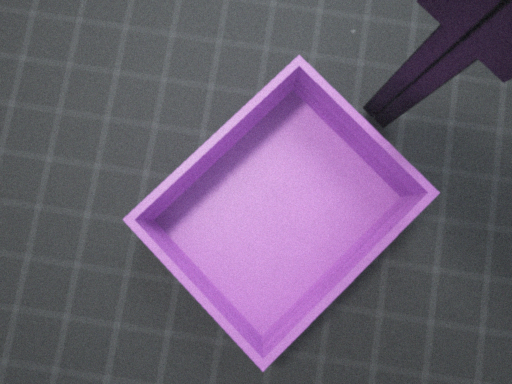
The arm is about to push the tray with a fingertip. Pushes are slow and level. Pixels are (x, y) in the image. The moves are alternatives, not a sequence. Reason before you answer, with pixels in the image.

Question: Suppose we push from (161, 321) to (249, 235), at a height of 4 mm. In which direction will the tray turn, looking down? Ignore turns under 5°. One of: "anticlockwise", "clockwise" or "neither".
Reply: Center of mass: (278, 207)
The line of the push goes through the center of mass.
That leaves almost no lever to turn it.
Answer: neither

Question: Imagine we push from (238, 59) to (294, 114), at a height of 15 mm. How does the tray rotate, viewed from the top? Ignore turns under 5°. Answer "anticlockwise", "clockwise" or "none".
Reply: Center of mass: (278, 207)
Looking along the push, its line passes 43 mm left of the center of mass.
Pushing on the left turns it clockwise.
Answer: clockwise

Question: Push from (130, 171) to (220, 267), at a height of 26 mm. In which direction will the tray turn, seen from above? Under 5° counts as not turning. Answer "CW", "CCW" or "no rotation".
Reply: Center of mass: (278, 207)
Looking along the push, its line passes 43 mm right of the center of mass.
Pushing on the right turns it counterclockwise.
Answer: CCW

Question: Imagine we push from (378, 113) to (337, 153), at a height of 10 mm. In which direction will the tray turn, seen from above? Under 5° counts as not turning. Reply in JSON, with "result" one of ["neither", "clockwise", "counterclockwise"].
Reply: Center of mass: (278, 207)
Looking along the push, its line passes 1 mm left of the center of mass.
That leaves almost no lever to turn it.
Answer: {"result": "neither"}

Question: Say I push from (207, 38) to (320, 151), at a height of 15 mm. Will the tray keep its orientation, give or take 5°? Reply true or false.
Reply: Center of mass: (278, 207)
Looking along the push, its line passes 39 mm left of the center of mass.
Pushing on the left turns it clockwise.
Answer: false

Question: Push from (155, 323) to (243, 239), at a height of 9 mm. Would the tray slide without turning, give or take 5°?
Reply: Center of mass: (278, 207)
Looking along the push, its line passes 1 mm left of the center of mass.
That leaves almost no lever to turn it.
Answer: Yes.

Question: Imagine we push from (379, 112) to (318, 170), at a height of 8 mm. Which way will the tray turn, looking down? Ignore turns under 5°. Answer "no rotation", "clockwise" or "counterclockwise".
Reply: Center of mass: (278, 207)
Looking along the push, its line passes 1 mm left of the center of mass.
That leaves almost no lever to turn it.
Answer: no rotation

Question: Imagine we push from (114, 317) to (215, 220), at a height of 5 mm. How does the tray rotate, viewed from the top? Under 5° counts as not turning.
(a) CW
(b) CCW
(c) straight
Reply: Center of mass: (278, 207)
Looking along the push, its line passes 20 mm left of the center of mass.
Pushing on the left turns it clockwise.
Answer: a
